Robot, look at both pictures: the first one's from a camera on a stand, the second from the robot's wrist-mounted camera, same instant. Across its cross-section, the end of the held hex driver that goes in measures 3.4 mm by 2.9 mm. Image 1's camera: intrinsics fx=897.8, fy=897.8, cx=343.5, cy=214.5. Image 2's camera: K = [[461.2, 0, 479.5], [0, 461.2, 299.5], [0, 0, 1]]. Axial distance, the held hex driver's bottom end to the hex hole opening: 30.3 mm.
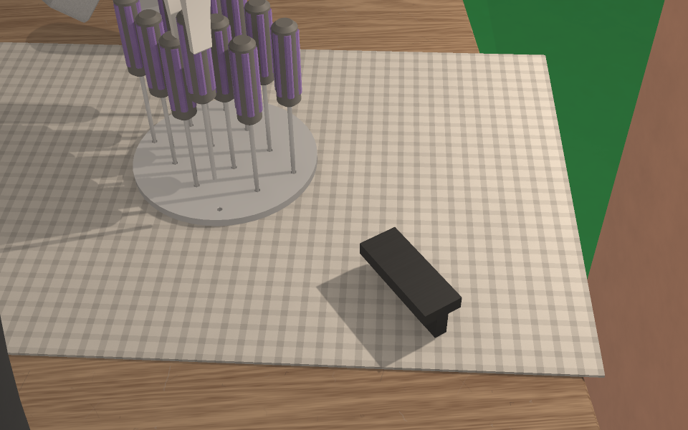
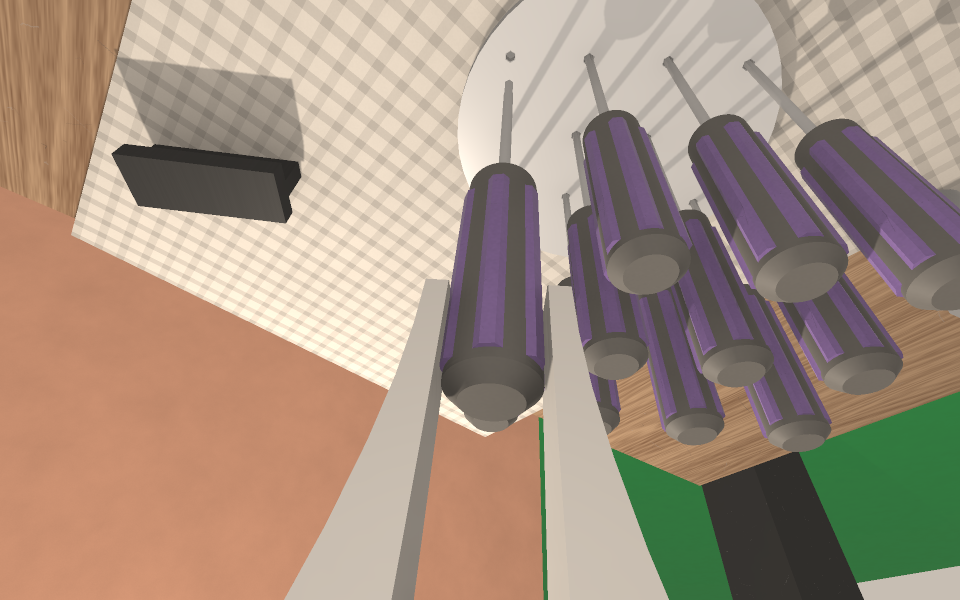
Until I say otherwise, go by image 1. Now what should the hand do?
It's lined up and straight, so push it straight in.
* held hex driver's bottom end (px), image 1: [214, 178]
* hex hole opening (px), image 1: [219, 209]
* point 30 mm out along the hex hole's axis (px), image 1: [215, 179]
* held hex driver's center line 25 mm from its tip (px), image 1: [210, 152]
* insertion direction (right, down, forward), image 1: [0.01, 0.71, 0.70]
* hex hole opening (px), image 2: [510, 56]
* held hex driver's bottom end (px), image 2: [509, 83]
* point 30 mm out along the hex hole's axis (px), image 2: [508, 84]
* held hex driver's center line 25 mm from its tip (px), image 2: [507, 112]
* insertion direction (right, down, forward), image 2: [0.07, -0.71, 0.70]
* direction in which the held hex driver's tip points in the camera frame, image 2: [0.07, -0.71, 0.70]
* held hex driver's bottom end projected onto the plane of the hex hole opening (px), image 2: [510, 56]
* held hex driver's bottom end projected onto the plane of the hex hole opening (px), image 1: [219, 209]
